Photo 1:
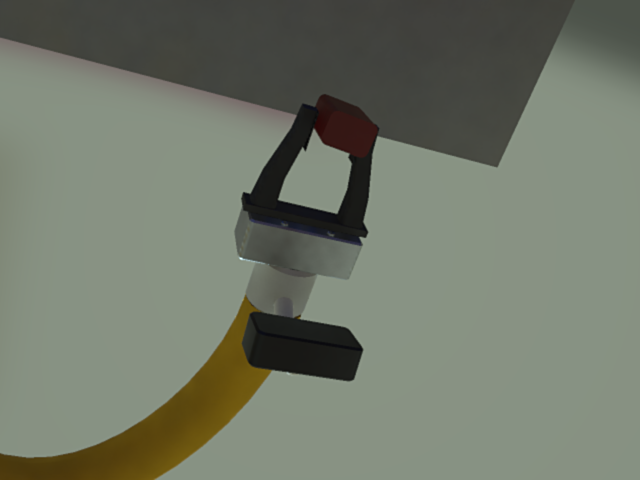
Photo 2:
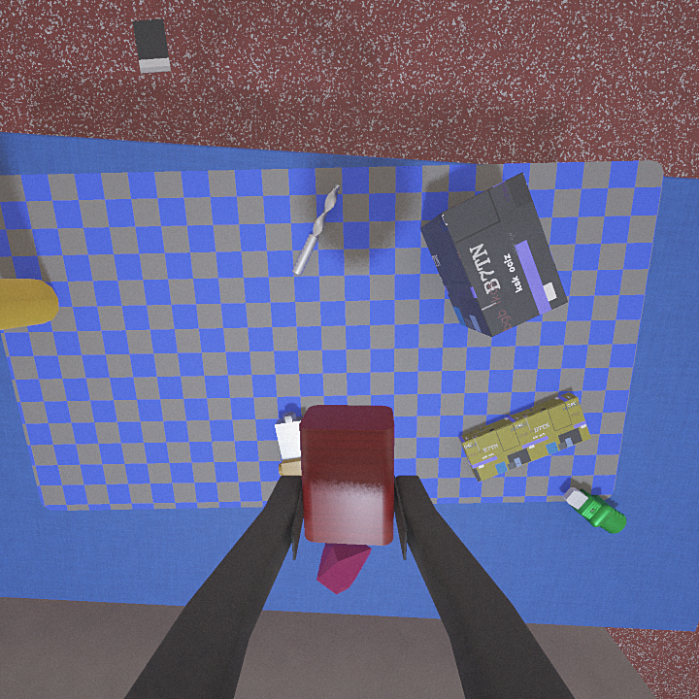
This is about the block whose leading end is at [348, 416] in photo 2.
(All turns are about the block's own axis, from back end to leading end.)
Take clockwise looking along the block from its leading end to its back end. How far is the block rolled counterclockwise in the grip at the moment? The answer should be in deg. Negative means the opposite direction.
-4.9

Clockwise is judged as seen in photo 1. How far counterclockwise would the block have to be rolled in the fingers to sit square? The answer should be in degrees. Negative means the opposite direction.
4.9

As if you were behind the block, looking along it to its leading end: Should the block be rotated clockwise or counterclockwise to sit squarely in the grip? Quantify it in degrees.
clockwise, 4.9°
